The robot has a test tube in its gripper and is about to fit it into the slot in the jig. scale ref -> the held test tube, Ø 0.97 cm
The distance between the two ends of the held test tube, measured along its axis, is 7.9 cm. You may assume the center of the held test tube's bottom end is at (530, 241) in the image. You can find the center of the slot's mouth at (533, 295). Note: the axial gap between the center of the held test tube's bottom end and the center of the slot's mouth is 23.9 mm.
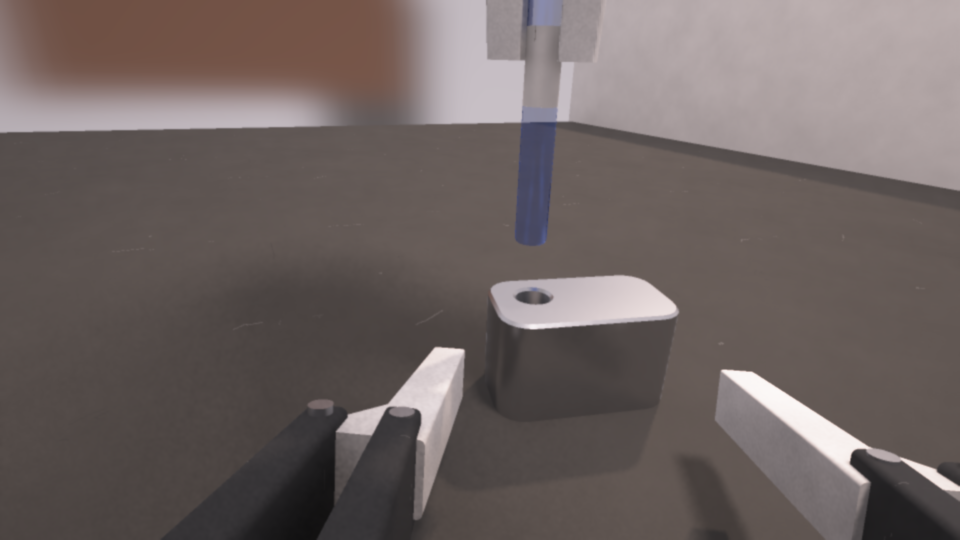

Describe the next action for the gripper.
Shift the test tube 2.2 mm right and 11.6 mm away from the camera. Then guide it straight in.

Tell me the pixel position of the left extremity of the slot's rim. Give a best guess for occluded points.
(515, 294)

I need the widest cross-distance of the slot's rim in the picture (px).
35 px

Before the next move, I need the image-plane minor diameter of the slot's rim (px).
15 px

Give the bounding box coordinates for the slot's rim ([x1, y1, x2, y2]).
[515, 288, 550, 303]

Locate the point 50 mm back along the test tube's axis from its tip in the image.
(542, 65)

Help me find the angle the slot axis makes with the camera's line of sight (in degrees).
65 degrees

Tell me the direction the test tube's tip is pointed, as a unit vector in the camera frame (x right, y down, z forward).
[-0.03, 0.92, 0.39]

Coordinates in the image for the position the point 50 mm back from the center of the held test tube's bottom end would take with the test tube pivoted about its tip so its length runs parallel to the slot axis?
(543, 65)

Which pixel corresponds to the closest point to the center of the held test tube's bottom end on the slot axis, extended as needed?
(538, 230)
